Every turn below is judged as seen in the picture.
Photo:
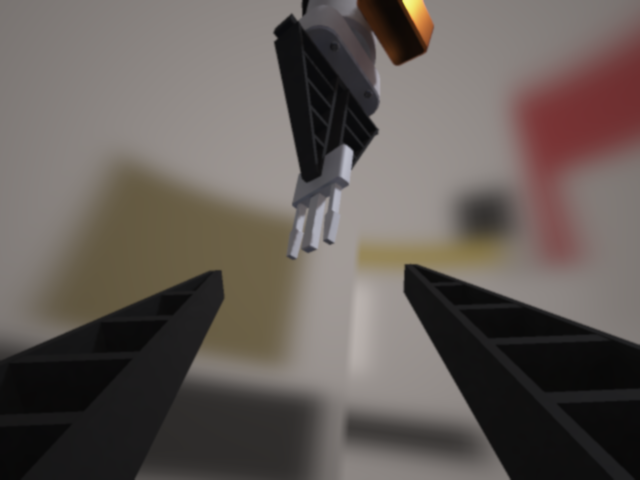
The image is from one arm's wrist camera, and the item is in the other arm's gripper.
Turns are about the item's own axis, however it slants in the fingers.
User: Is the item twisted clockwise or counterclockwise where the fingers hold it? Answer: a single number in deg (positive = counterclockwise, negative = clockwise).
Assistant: +9
